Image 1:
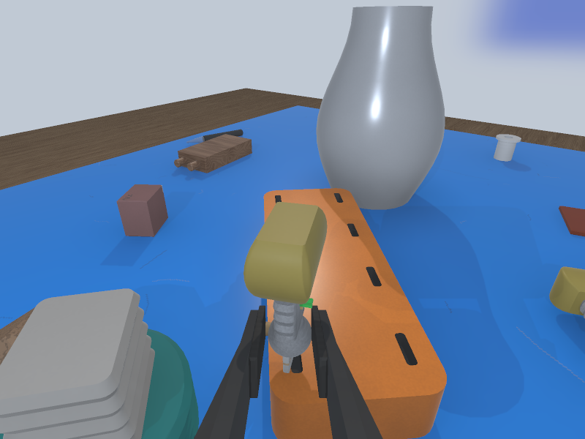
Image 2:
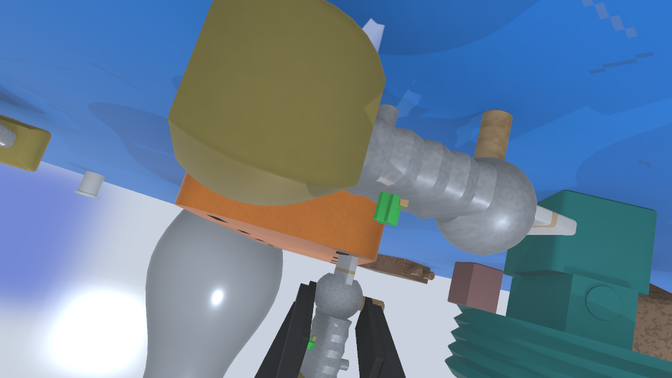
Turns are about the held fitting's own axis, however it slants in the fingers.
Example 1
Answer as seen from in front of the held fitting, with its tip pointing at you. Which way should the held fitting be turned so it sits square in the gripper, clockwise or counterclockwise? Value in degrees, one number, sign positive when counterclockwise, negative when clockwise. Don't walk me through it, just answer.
-13
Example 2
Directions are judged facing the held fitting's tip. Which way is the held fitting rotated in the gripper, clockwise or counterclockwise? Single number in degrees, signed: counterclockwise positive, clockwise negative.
13
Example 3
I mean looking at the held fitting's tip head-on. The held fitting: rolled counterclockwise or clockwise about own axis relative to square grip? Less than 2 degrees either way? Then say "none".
Counterclockwise
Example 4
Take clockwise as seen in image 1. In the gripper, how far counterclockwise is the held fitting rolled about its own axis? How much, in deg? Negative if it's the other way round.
-13
